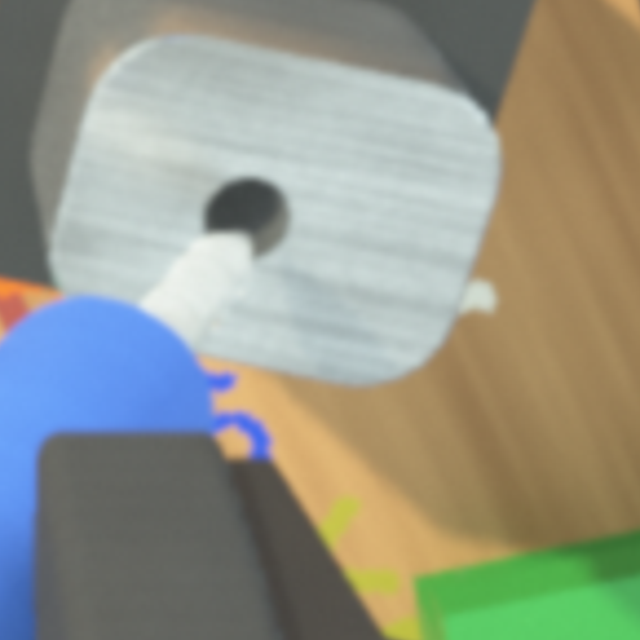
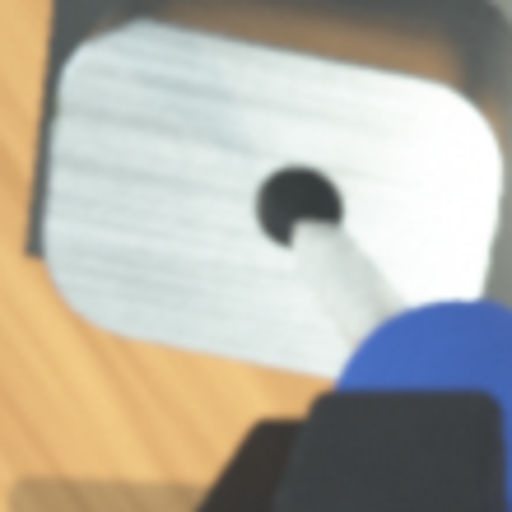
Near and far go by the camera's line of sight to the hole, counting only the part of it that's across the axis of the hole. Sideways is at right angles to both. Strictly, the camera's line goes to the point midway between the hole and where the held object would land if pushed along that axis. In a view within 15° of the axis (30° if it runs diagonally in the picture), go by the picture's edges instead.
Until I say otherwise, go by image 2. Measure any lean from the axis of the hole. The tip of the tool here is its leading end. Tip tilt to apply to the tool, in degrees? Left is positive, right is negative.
-20°
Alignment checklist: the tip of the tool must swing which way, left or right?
right
